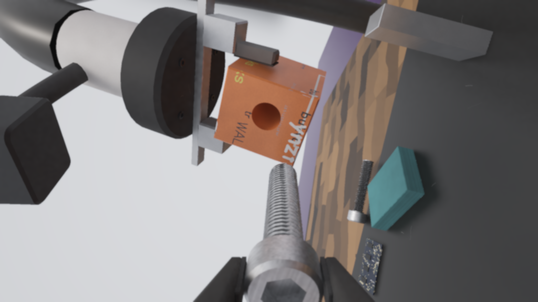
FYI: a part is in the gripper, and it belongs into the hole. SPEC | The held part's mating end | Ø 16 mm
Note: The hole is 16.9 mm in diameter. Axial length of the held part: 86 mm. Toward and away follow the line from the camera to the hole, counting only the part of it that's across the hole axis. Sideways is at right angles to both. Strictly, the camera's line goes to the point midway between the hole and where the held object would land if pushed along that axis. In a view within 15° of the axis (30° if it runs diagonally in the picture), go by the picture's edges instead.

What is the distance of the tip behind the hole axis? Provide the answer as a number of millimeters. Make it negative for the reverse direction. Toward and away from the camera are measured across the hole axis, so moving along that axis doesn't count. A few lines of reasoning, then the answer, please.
Tip at (283, 175), hole at (266, 116)
Gap along the axis ≈ 10.2 mm
Pushed straight in, it lands at (286, 165)
Its miss has a component of 36.7 px away from the viewer
Scale that way ≈ 1.48 px/mm
Offset = 36.7 / 1.48 = 24.8 mm
Final answer: +24.8
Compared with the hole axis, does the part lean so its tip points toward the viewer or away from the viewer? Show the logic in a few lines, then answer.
Tip at (283, 175)
50 mm back along its center line: (283, 226)
If it were straight, that would be at (261, 239)
The difference has a component of 18.2 px toward the viewer
At about 1.68 px/mm, that's 18.2 / 1.68 = 10.8 mm
Its back end leans asin(10.8 / 50) = 12° that way, so its tip points away from the viewer
Final answer: away
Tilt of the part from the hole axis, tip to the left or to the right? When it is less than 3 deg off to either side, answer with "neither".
left
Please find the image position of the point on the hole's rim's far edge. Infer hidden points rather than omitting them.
(261, 129)
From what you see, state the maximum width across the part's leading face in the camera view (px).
25
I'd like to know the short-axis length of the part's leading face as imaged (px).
23
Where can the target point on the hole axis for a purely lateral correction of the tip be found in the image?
(261, 124)
